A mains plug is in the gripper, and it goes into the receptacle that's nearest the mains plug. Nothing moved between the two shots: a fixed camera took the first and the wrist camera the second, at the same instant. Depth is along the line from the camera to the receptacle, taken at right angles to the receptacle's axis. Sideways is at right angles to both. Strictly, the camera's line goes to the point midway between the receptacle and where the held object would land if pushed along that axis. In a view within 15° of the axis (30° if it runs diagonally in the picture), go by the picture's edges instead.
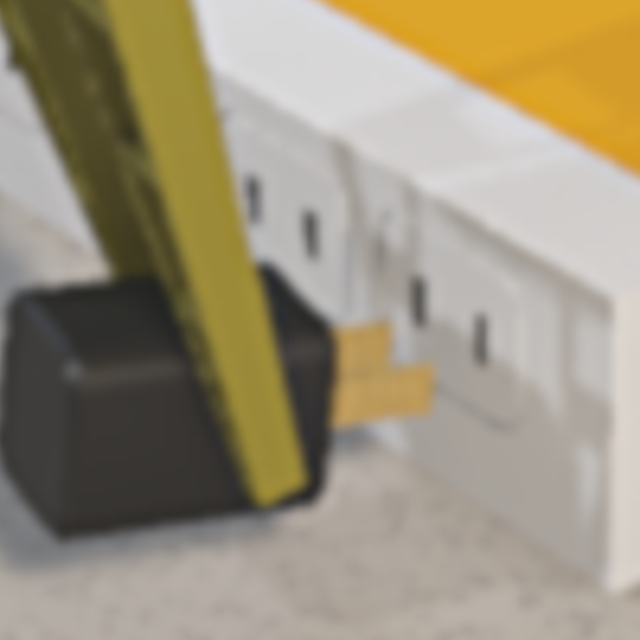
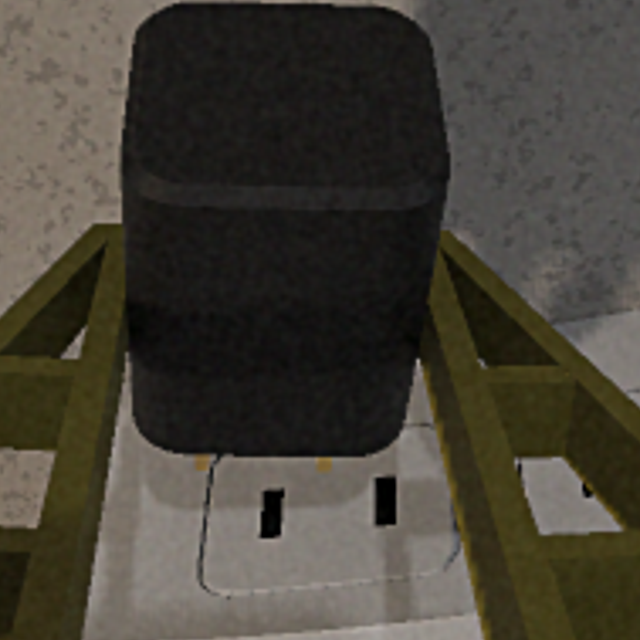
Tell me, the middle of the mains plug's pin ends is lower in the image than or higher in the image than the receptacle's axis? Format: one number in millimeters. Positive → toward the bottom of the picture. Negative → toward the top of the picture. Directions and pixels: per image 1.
3.4
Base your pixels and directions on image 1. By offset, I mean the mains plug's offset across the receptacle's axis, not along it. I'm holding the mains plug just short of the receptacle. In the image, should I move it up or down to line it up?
up
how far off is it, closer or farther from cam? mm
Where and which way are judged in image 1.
closer, 3.9 mm
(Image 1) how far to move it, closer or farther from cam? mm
farther, 3.9 mm
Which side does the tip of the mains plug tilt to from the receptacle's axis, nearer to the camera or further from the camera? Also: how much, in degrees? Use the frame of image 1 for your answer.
Nearer, 7.5 deg
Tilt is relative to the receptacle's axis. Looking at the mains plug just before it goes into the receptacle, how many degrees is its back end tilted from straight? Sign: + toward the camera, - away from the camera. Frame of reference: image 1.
-7.5°
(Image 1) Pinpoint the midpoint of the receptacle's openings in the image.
(449, 320)
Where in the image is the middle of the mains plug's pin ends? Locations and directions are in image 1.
(412, 366)
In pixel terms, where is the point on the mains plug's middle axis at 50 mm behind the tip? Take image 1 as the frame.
(34, 414)
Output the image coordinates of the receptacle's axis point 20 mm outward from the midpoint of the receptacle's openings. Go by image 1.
(326, 374)
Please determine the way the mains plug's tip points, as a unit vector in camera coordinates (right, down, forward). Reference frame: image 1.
[0.88, -0.01, 0.48]
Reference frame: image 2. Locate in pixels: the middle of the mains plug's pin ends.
(262, 449)
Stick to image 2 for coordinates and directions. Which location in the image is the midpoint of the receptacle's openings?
(328, 507)
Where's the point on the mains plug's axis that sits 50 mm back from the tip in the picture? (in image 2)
(285, 92)
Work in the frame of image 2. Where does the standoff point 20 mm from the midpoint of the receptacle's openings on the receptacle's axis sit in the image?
(291, 383)
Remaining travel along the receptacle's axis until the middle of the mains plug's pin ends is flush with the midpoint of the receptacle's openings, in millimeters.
10.4 mm
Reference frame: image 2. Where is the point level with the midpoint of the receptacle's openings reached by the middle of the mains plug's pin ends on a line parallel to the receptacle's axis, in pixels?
(282, 510)
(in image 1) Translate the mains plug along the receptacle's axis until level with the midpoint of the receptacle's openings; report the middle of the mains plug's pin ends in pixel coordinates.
(475, 338)
